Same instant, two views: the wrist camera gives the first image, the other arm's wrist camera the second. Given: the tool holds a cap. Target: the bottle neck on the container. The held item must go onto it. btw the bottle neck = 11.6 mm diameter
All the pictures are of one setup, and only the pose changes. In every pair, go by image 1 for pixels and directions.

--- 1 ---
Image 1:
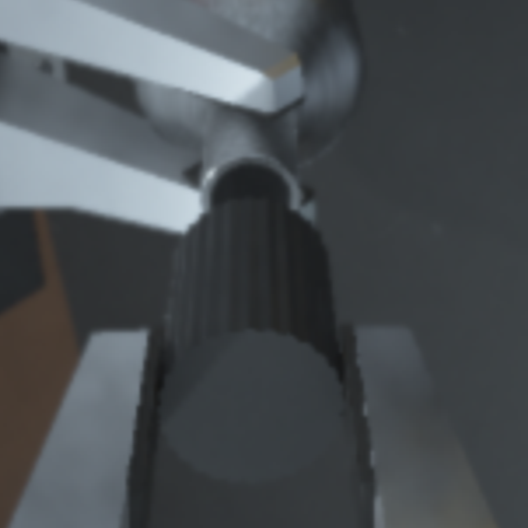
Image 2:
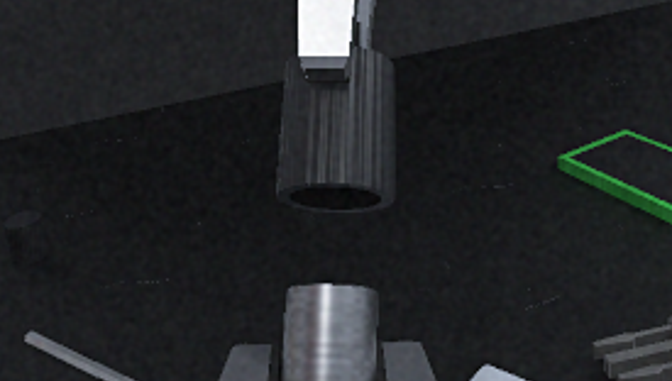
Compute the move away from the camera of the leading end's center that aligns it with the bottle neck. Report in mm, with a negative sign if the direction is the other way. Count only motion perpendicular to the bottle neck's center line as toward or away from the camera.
0.0
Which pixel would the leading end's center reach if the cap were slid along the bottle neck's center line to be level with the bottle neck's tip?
(250, 200)

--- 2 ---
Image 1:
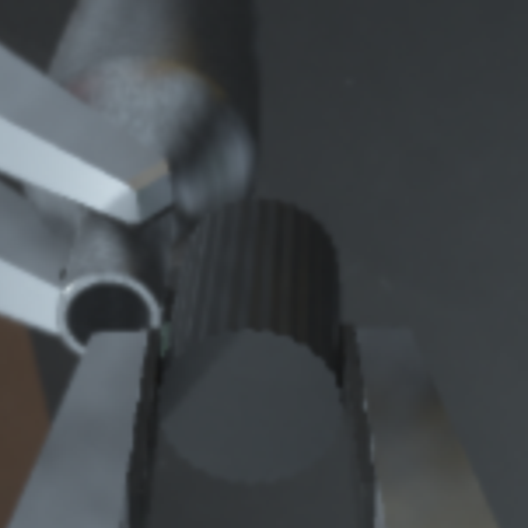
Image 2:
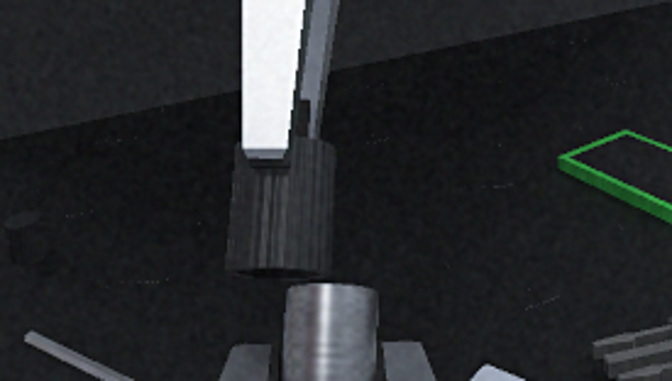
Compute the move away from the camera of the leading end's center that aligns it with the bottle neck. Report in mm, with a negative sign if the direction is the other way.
11.6
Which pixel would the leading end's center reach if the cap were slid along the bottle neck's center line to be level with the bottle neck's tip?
(261, 239)
